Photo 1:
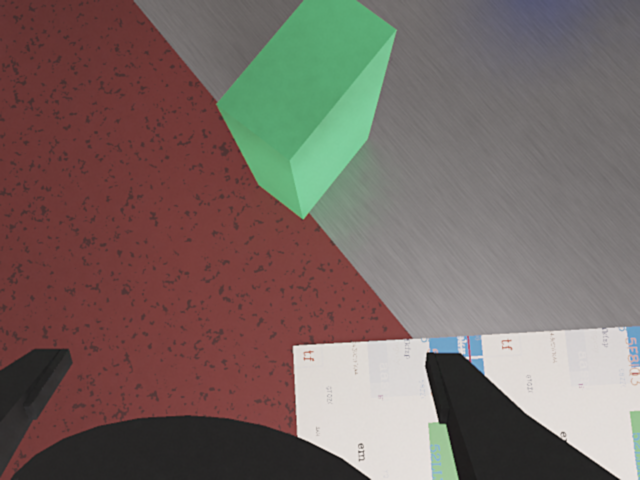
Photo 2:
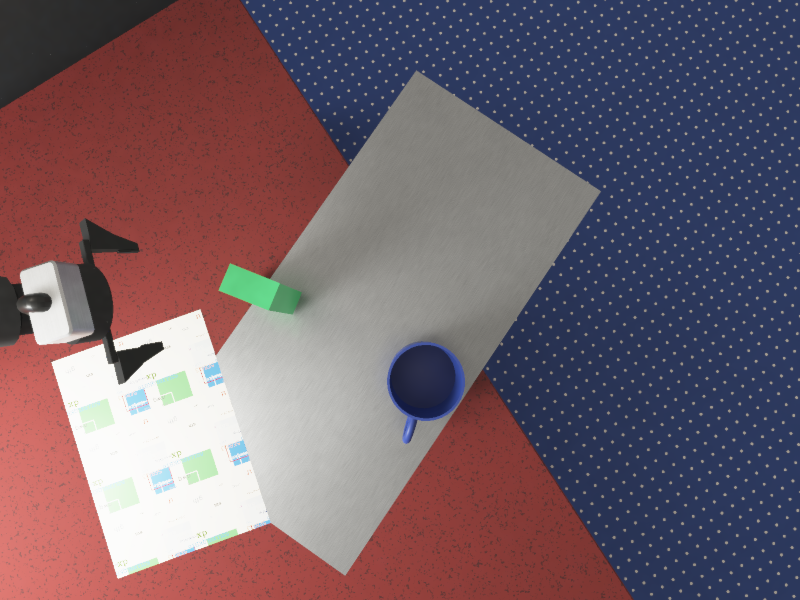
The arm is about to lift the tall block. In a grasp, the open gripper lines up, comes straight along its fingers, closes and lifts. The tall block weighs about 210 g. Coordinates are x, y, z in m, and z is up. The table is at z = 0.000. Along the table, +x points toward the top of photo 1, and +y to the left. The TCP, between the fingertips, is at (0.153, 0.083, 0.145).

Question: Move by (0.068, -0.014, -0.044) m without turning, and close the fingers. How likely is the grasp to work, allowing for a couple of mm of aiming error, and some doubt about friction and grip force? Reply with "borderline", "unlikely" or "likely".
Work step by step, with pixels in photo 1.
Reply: Open fingertips: (174, 161) and (434, 163)
Their height above the table: 0.100 m
Way in: clear.
The fingers overlap it by 0.011 m from their tips.
They only catch its edge, so the first finger pushes it aside.
Answer: unlikely
